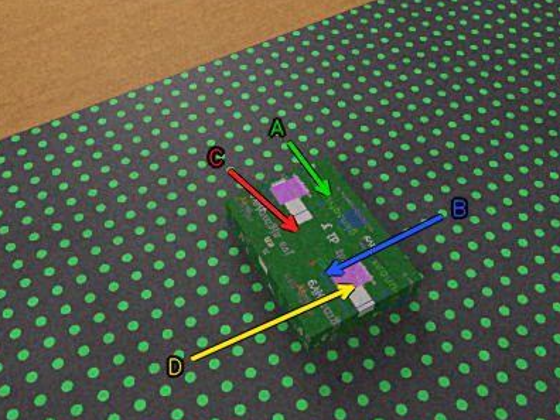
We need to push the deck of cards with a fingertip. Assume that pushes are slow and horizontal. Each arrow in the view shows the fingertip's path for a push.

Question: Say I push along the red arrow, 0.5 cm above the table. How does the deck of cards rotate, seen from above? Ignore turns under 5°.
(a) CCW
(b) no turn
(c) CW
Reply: b
